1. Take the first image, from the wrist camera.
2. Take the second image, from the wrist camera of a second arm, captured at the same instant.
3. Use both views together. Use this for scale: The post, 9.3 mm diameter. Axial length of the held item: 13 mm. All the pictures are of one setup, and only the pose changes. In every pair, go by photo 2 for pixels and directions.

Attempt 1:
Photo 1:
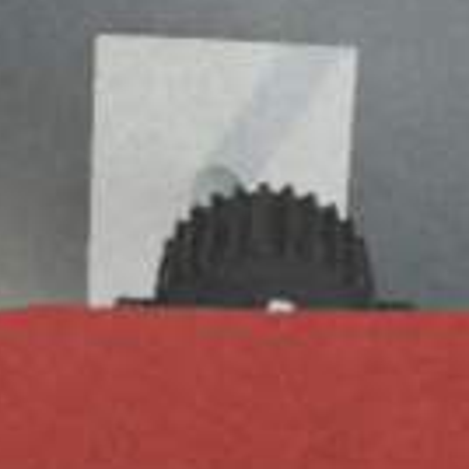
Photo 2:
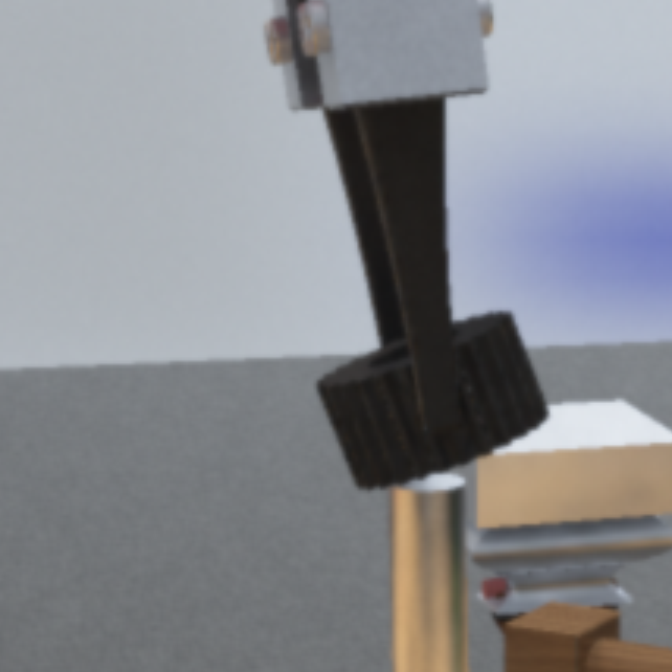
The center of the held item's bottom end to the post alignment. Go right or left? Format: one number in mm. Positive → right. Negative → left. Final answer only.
-3
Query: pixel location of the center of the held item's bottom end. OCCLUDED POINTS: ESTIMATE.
[453, 449]
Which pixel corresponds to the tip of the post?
[426, 481]
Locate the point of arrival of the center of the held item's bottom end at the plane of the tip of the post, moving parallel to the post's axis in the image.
[454, 486]

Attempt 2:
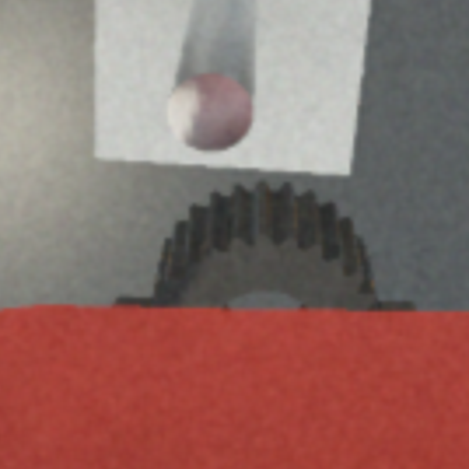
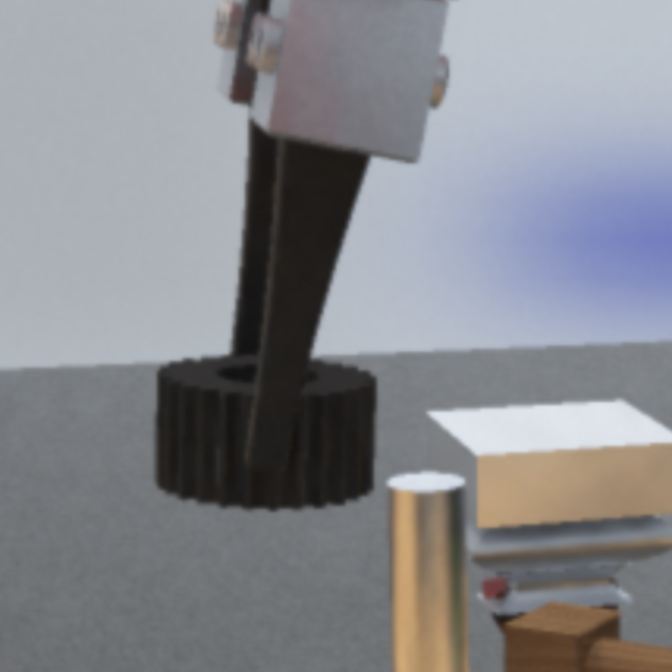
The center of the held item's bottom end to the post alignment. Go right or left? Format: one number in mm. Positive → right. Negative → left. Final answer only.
19
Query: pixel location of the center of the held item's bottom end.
[265, 484]
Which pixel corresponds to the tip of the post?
[426, 481]
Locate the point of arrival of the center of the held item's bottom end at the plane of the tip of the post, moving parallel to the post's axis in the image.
[266, 502]
